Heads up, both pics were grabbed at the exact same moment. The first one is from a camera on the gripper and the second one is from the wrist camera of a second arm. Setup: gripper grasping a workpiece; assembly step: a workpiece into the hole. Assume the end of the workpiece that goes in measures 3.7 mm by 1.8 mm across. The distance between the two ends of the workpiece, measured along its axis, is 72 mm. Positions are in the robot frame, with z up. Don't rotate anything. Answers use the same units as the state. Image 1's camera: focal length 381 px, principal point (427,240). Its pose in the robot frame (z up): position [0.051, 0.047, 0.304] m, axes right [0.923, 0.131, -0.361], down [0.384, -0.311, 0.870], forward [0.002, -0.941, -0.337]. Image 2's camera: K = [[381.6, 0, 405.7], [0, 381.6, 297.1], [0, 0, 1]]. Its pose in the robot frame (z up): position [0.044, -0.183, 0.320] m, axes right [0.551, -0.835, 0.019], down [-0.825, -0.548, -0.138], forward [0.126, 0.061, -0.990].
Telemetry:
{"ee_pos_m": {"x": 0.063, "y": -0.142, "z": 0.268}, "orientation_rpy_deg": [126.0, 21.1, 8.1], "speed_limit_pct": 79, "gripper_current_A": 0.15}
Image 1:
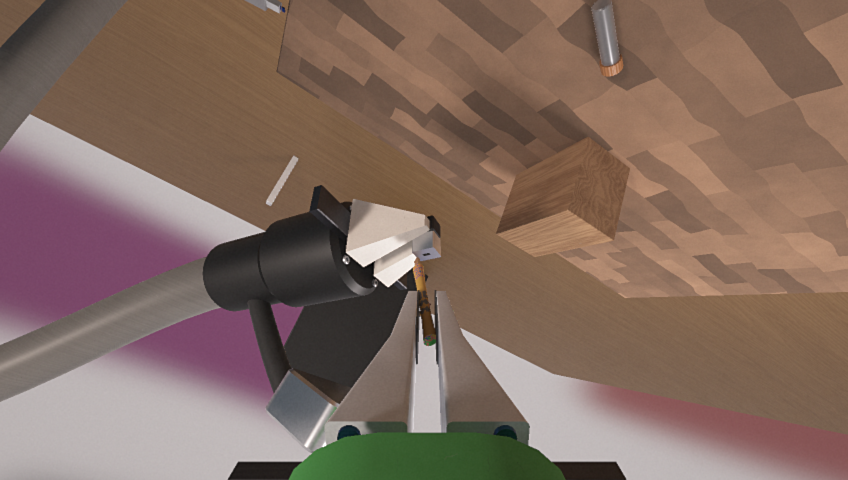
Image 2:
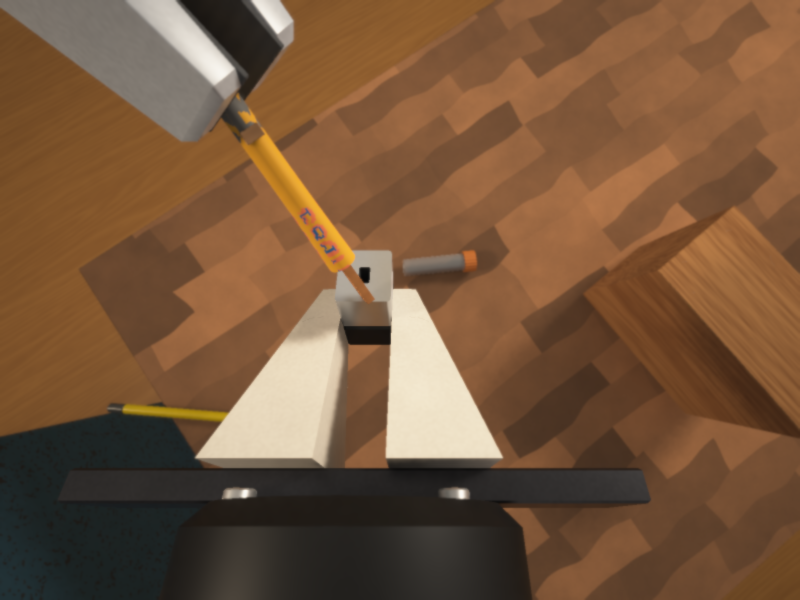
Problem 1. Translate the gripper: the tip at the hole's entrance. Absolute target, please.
{"x": 0.067, "y": -0.138, "z": 0.264}
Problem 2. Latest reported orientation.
[126.0, 21.1, 8.1]
